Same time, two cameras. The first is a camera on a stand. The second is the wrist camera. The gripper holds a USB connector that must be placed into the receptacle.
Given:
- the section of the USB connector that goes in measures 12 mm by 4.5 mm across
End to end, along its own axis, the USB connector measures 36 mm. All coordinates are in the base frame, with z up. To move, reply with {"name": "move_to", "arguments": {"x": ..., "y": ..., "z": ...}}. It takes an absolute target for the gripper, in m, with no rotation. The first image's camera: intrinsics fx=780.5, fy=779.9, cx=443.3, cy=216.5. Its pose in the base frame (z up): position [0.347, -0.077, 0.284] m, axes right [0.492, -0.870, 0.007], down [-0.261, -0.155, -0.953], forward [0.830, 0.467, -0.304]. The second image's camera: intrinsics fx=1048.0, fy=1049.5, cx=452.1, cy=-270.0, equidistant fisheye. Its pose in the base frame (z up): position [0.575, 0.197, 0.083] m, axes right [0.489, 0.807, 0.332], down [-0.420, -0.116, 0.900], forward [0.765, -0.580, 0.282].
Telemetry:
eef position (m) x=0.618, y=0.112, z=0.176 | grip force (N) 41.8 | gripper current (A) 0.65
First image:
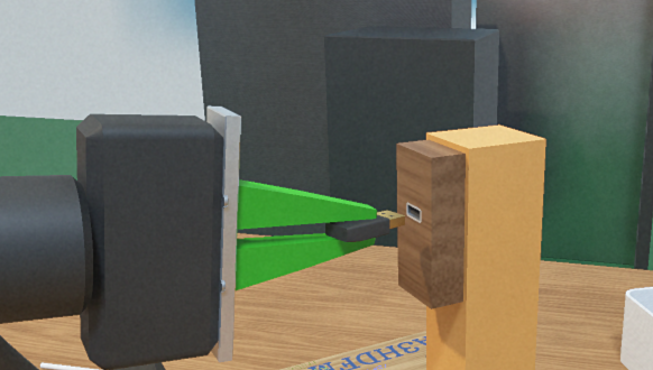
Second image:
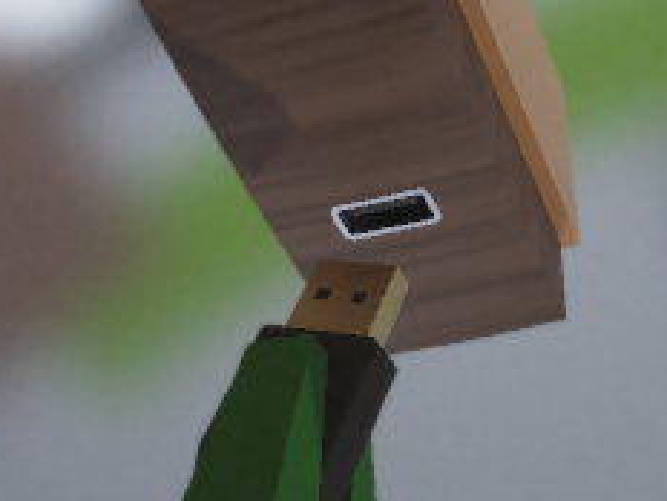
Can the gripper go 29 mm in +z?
{"name": "move_to", "arguments": {"x": 0.618, "y": 0.112, "z": 0.205}}
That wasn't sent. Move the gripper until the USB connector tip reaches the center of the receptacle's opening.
{"name": "move_to", "arguments": {"x": 0.628, "y": 0.109, "z": 0.176}}
